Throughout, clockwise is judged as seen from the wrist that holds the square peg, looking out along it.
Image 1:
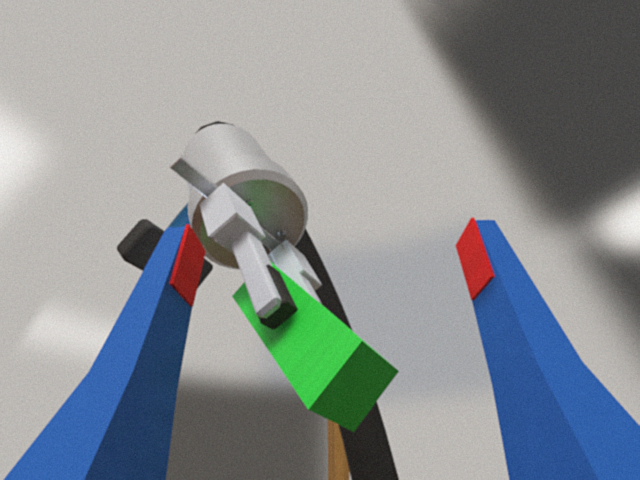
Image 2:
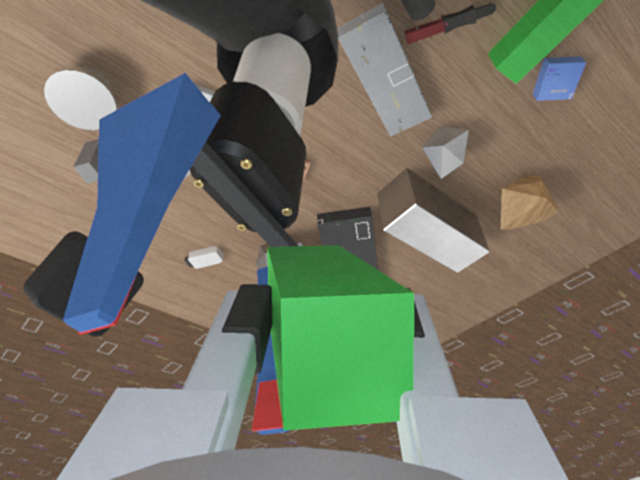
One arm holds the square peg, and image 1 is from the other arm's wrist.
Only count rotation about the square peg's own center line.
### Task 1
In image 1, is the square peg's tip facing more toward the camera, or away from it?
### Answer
toward

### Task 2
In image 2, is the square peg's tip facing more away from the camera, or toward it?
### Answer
away

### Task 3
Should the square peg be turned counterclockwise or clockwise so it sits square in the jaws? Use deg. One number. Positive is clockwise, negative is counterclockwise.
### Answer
1
